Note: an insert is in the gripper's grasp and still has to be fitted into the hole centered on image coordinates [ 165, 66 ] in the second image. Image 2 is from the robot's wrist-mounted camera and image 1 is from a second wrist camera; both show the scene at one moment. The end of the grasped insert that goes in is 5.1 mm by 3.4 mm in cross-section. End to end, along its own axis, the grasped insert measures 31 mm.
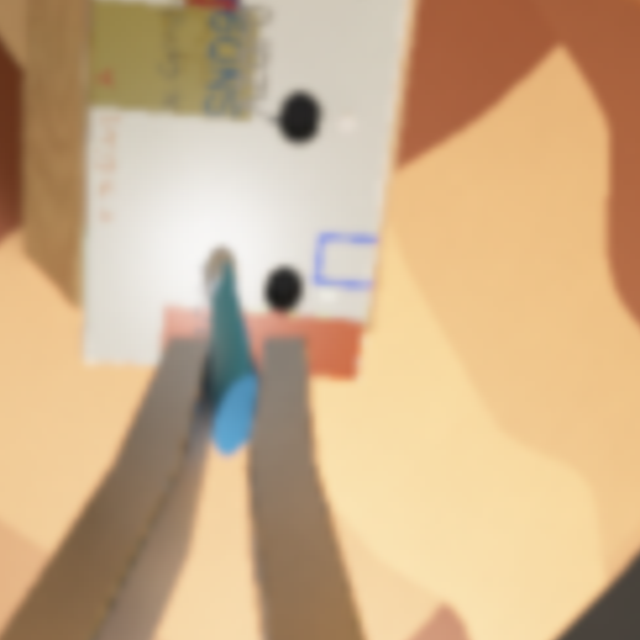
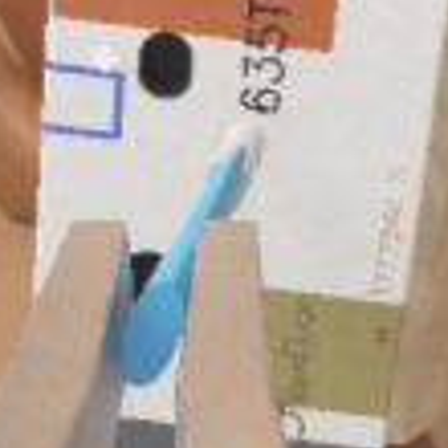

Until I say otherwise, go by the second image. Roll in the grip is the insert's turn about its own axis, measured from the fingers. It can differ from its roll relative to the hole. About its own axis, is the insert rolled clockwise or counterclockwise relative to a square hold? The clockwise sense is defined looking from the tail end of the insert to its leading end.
Clockwise

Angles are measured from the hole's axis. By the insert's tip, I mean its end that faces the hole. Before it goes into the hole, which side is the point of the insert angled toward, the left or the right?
It's angled toward the right.

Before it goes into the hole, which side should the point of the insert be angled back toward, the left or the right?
It should be angled back toward the left.

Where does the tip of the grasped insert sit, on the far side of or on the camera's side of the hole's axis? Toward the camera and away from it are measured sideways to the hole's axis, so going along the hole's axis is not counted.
Far side

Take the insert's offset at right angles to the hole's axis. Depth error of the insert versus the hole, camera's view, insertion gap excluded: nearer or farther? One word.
farther

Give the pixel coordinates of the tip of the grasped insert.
[244, 148]

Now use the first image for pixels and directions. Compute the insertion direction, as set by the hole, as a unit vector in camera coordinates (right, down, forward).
[-0.06, -0.47, 0.88]

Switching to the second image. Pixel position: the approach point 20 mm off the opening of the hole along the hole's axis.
[128, 171]

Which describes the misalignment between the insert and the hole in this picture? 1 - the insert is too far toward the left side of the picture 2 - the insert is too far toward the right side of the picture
2

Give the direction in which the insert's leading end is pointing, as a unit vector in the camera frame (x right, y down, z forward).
[0.15, -0.43, 0.89]

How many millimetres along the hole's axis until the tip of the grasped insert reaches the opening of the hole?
4.1 mm

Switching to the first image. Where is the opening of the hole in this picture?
[283, 289]

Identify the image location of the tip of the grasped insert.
[219, 263]

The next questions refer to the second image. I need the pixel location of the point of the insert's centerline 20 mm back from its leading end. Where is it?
[189, 259]

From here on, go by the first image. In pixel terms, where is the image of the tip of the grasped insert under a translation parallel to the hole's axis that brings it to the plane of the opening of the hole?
[221, 247]

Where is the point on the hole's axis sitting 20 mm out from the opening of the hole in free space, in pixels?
[281, 377]

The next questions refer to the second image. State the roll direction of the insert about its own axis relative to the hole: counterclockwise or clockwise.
Clockwise

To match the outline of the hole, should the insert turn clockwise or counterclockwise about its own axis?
Counterclockwise

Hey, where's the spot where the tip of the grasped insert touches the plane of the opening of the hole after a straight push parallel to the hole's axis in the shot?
[249, 127]

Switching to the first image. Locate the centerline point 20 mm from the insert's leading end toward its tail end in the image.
[230, 355]

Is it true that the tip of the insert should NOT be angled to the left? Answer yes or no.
yes

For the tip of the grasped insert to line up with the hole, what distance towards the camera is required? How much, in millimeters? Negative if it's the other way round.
-4.9

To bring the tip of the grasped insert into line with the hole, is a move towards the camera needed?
No
